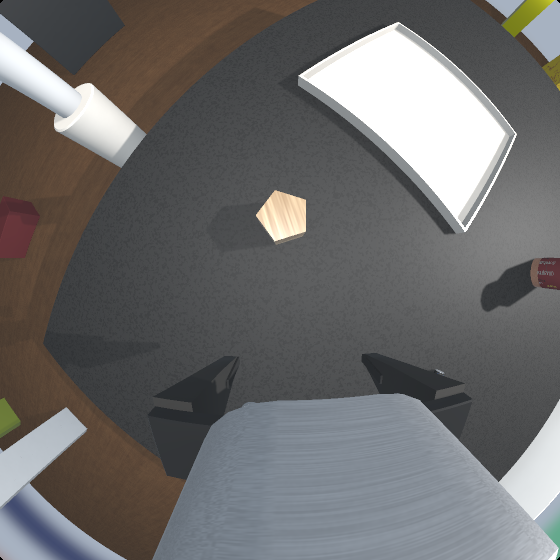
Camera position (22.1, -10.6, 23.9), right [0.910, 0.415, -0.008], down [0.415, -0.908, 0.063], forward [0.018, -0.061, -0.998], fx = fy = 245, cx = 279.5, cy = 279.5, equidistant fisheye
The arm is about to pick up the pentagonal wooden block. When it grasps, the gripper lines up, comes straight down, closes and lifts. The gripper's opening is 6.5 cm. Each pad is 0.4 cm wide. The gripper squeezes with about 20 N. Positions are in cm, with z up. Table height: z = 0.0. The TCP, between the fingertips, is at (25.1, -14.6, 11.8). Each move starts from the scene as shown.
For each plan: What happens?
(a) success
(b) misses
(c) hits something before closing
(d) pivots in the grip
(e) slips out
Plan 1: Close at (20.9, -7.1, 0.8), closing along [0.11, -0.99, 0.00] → a
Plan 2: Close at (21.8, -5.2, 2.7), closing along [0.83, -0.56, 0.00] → e
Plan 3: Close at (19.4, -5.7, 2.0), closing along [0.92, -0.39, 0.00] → c
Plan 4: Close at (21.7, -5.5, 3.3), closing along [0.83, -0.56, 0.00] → e
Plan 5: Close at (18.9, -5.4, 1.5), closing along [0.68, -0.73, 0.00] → c
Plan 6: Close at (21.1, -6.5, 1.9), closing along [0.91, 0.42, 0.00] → a
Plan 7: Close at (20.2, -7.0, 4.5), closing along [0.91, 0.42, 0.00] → b
